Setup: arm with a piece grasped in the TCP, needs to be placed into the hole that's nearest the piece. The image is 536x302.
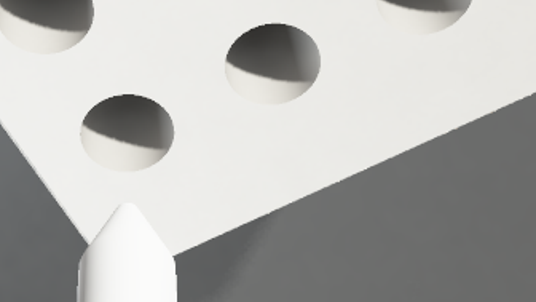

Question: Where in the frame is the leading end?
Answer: [127, 211]
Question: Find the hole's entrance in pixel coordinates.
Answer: [127, 133]
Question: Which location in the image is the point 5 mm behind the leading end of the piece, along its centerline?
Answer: [127, 251]
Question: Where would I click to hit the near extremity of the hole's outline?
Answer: [125, 94]
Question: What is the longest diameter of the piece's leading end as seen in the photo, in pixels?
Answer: 23
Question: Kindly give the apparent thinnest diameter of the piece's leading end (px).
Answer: 18
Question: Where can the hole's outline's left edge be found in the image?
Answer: [80, 136]
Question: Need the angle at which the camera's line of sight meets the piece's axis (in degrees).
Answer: 40
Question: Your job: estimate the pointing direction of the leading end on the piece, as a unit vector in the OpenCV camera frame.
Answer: [0.00, -0.42, 0.91]
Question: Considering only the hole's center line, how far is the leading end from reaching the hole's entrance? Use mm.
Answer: 16.4 mm
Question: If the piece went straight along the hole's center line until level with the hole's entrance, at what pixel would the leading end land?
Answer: [122, 102]
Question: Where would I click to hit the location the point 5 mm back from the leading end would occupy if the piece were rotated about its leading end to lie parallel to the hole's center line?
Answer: [128, 250]
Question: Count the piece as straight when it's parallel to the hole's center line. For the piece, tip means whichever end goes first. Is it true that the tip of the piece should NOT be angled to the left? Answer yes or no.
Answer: no
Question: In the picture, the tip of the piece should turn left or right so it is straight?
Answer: left
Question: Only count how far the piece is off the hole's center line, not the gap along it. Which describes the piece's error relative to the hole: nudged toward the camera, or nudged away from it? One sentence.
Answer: It's nudged toward the camera.
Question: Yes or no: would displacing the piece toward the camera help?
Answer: No
